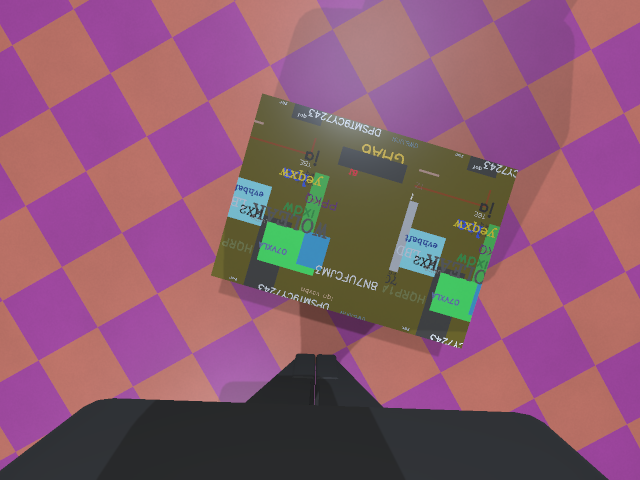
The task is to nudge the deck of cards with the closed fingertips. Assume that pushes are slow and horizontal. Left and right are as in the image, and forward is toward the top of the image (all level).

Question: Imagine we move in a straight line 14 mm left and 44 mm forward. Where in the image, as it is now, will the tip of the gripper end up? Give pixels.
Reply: (281, 263)

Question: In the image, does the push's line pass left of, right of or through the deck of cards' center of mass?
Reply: Left of it

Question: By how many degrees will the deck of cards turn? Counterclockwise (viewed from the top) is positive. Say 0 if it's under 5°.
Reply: -18
